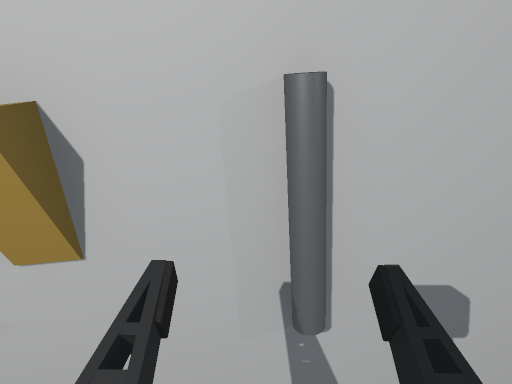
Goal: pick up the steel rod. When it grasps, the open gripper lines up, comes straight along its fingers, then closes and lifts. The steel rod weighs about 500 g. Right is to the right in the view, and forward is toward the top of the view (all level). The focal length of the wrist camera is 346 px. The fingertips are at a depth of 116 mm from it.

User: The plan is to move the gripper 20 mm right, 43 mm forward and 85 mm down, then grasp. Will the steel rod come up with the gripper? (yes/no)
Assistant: no

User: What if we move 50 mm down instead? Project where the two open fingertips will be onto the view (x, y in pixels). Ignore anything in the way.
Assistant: (197, 212) and (337, 215)

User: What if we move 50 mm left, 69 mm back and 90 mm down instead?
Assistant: (134, 287) and (237, 288)

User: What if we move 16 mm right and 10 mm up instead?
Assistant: (221, 288) and (434, 291)

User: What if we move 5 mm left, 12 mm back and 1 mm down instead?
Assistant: (165, 298) and (354, 301)
